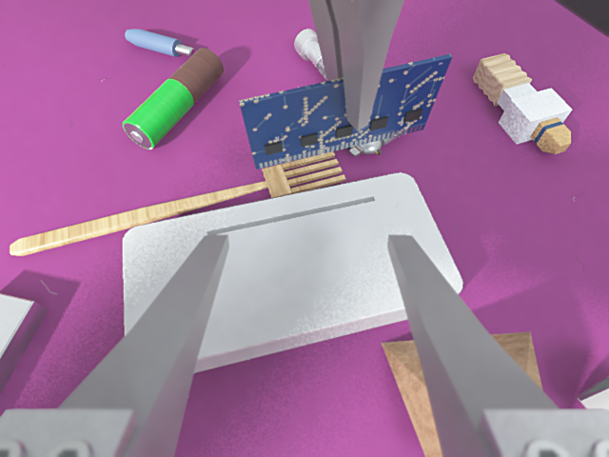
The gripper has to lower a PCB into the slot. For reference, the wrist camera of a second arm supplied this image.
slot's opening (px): [292, 215]
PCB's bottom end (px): [340, 148]
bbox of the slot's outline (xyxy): [208, 196, 373, 235]
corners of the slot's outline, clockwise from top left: [208, 230], [371, 196], [373, 200], [208, 235]
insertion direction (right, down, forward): [0.00, 0.51, 0.86]
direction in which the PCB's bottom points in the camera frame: [0.01, 0.39, 0.92]
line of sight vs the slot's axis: 33 degrees
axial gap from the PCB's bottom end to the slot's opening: 18.2 mm
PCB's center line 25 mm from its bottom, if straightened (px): [345, 101]
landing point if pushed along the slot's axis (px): [338, 175]
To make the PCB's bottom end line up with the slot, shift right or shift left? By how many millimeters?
left, 19.4 mm
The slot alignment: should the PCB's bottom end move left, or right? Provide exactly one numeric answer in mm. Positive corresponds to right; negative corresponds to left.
-19.4
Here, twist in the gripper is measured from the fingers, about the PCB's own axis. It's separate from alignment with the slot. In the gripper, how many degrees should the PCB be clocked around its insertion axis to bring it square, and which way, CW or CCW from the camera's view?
18° CCW
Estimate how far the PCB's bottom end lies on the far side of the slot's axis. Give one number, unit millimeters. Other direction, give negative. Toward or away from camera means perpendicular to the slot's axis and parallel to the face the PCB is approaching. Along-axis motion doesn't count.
+22.2
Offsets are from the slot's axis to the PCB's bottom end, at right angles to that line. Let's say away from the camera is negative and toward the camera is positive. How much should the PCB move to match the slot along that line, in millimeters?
+22.2 mm
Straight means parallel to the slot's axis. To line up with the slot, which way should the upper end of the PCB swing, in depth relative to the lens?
Away from the lens
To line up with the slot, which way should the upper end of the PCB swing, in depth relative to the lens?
Away from the lens
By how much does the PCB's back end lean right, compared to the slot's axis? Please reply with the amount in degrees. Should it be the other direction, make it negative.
-1
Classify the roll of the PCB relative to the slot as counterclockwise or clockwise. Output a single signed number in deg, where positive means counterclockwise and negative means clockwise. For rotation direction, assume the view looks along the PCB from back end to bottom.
+1
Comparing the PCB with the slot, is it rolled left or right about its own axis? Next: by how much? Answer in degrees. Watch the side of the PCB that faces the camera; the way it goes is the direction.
right, 1 degree
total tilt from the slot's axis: 8 degrees
